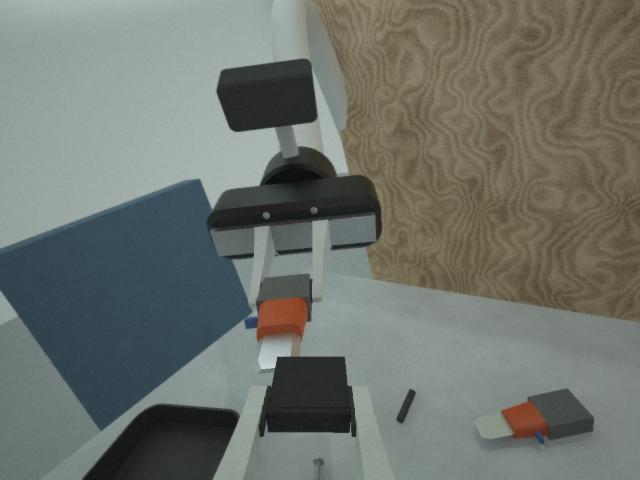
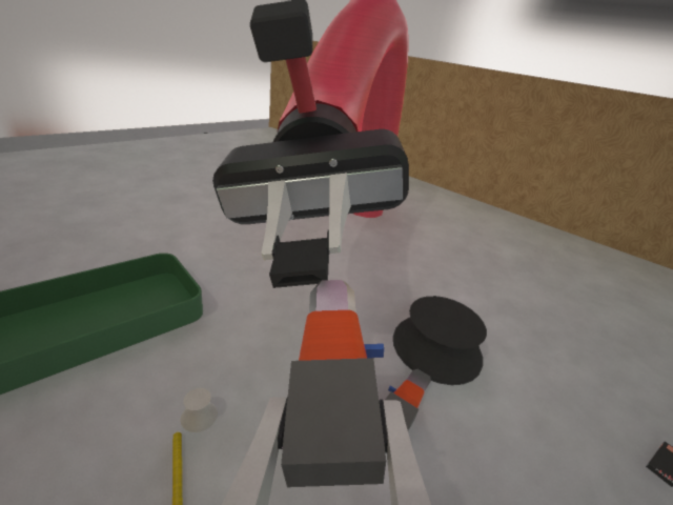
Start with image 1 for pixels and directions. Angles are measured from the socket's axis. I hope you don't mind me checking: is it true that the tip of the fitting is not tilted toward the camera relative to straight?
No
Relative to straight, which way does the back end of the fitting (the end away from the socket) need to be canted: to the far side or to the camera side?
Camera side
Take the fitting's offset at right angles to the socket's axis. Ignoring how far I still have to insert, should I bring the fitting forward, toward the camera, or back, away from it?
I should bring it forward.
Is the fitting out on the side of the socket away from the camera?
Yes
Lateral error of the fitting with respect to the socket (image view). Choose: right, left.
Left
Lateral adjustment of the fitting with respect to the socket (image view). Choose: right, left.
Right
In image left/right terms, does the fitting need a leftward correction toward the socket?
No
